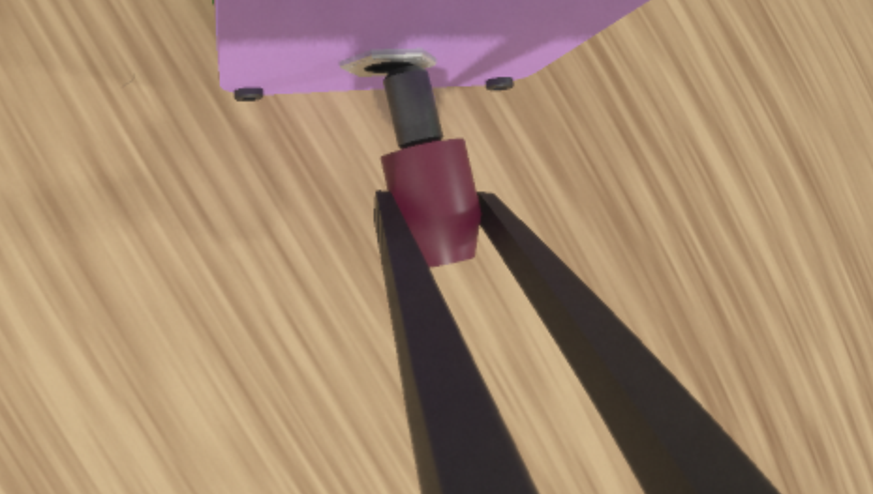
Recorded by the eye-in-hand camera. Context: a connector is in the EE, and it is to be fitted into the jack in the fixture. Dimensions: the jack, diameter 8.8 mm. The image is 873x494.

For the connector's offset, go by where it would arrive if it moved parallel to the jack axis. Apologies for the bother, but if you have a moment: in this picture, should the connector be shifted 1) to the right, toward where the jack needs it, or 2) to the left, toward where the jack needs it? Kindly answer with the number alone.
2

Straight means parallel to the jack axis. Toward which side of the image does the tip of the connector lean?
Left

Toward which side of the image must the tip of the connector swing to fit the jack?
Right
